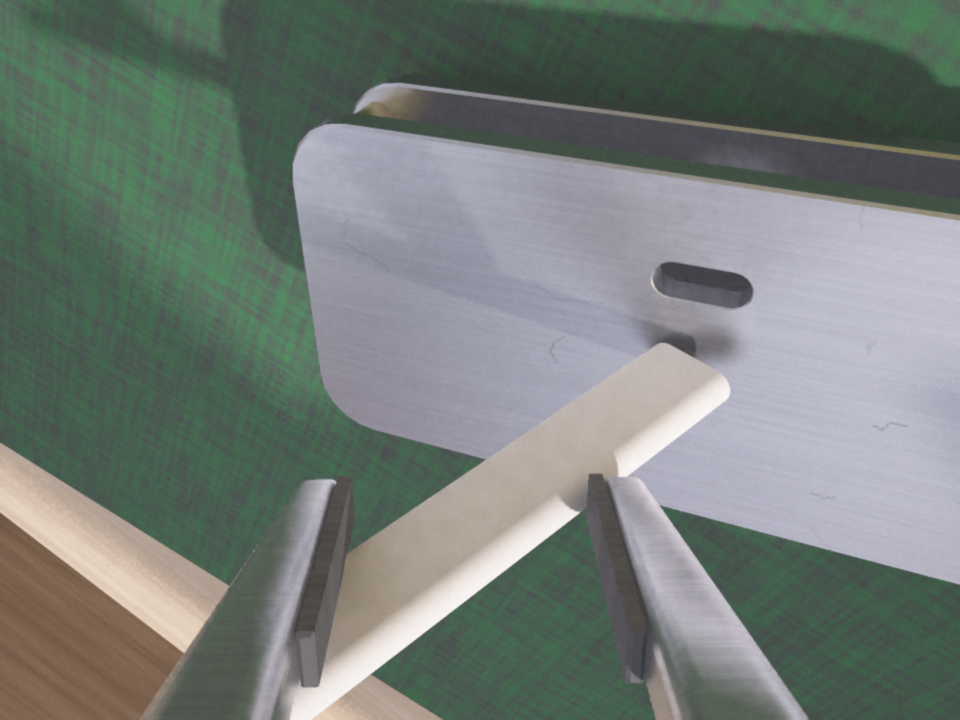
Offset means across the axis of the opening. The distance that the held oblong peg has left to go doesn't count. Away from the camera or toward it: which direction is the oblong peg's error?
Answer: Away from the camera.
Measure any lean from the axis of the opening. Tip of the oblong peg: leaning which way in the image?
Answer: Right
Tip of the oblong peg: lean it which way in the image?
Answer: Left
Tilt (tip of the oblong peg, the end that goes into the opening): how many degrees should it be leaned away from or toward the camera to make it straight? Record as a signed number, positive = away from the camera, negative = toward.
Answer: 8°
